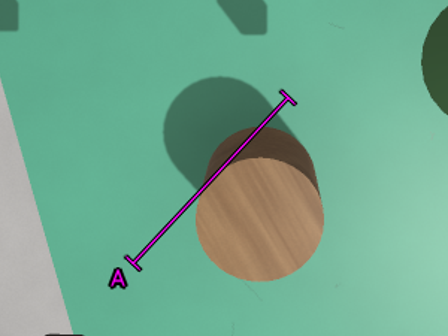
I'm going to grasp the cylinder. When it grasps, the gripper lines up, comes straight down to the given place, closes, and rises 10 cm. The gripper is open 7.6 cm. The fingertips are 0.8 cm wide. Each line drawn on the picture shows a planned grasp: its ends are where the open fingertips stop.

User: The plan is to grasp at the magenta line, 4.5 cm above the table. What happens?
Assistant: The fingers miss it, and close on air.
